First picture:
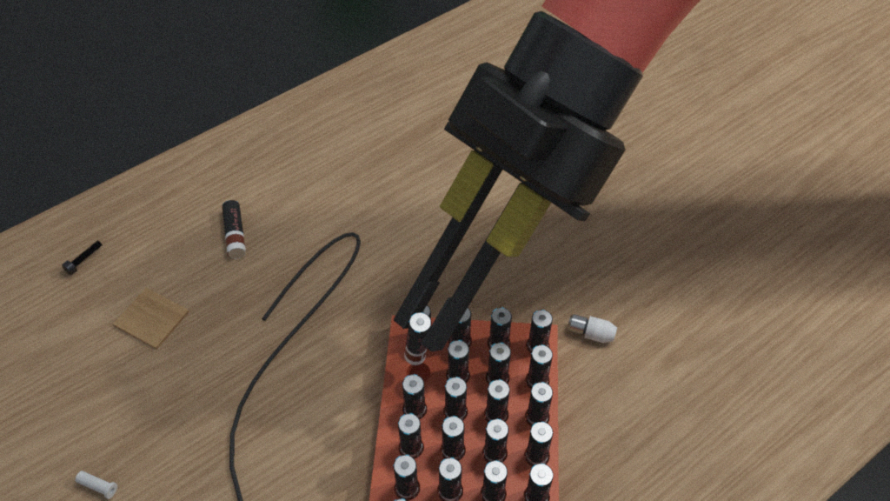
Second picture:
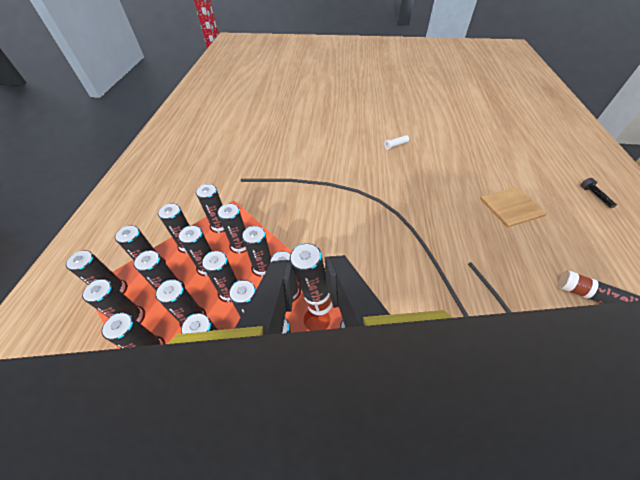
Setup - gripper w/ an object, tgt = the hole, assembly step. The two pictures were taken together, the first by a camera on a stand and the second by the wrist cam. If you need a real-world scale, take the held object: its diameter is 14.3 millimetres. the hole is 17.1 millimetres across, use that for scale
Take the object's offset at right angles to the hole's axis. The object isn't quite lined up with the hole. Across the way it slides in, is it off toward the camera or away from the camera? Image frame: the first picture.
away
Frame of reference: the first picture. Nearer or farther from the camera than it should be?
farther
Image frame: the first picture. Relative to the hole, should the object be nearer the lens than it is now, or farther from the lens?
Nearer
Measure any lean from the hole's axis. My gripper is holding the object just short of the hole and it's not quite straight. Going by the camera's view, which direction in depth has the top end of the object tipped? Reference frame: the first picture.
Toward the camera
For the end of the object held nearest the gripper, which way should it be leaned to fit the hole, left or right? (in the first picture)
left
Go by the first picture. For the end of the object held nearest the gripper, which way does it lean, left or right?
right
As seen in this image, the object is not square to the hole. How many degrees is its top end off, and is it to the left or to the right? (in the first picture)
5.4 degrees, to the right
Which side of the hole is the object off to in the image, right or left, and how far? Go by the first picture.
Left, 1.7 mm
